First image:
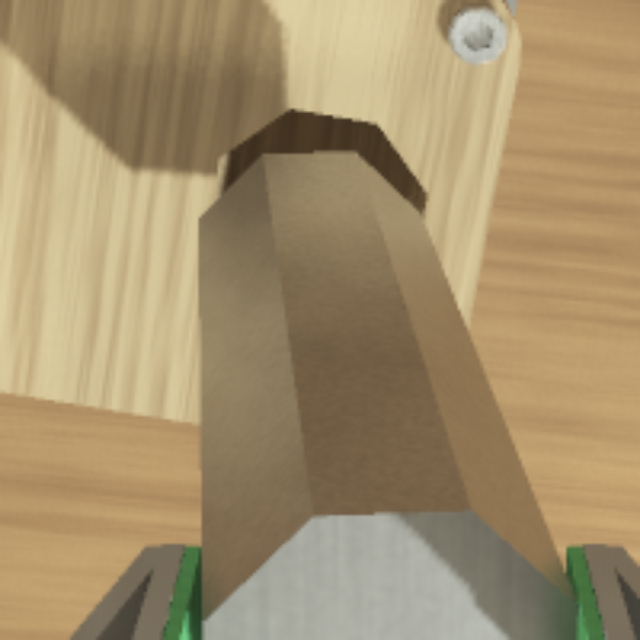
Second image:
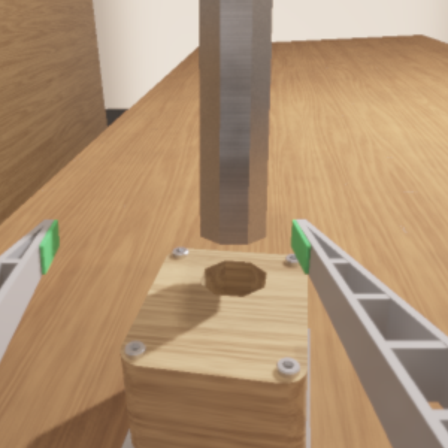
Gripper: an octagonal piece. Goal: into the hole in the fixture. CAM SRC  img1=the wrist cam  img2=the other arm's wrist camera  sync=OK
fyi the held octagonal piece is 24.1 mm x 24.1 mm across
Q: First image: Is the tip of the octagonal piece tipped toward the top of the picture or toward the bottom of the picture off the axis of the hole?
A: up

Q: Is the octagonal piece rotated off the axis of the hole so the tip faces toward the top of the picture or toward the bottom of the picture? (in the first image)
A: up

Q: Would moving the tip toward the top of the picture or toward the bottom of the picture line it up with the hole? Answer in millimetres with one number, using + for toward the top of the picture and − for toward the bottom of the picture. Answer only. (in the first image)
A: 0

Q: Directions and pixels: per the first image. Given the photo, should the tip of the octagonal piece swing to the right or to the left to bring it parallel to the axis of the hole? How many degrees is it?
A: right, 5°

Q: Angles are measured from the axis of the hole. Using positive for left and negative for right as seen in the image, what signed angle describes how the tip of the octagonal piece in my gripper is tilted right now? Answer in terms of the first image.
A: 5°
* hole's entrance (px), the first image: (316, 218)
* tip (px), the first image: (310, 260)
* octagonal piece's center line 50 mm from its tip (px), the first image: (343, 430)
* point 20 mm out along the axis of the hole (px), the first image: (310, 260)
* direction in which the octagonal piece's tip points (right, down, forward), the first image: [-0.09, -0.32, 0.94]
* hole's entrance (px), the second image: (233, 277)
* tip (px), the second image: (232, 231)
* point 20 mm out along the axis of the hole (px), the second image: (232, 231)
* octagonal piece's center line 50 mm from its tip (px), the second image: (233, 98)
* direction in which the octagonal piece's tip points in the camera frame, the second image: [0.02, 0.97, 0.24]
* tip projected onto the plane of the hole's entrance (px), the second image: (233, 277)
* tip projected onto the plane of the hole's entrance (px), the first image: (316, 219)

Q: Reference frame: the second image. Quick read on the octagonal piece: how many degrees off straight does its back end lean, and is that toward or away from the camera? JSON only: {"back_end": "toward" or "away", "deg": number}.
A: {"back_end": "away", "deg": 5}

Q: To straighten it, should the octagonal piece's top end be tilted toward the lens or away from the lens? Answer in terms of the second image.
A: Toward the lens, 5 degrees.
